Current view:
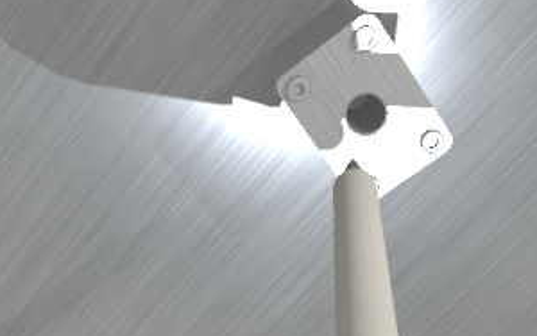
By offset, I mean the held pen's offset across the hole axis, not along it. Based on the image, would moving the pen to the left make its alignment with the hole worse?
Yes

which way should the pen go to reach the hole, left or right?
right

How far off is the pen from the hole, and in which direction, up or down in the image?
7 mm down

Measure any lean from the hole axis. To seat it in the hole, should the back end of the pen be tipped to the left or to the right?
right

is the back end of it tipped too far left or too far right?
left

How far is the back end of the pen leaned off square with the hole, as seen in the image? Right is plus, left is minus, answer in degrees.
-5°

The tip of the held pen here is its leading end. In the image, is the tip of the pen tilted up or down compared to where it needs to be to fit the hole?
up
